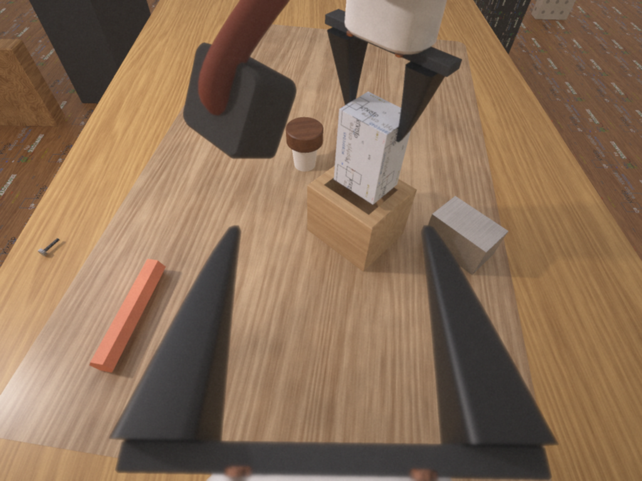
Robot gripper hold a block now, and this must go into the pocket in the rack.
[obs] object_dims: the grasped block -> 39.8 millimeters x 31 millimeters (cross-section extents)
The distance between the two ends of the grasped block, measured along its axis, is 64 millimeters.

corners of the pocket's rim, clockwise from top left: (323, 184), (353, 162), (398, 189), (368, 215)
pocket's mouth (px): (360, 187)
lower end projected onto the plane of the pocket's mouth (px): (364, 187)
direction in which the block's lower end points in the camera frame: [-0.03, 0.62, 0.79]
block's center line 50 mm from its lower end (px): (374, 128)
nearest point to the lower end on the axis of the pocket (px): (361, 181)
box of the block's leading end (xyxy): [333, 161, 397, 204]
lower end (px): (365, 181)
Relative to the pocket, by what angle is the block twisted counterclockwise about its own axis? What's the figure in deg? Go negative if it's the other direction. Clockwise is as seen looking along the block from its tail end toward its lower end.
0
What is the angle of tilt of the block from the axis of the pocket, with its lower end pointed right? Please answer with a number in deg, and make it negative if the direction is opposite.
0
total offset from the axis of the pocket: 3.0 mm
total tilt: 0°
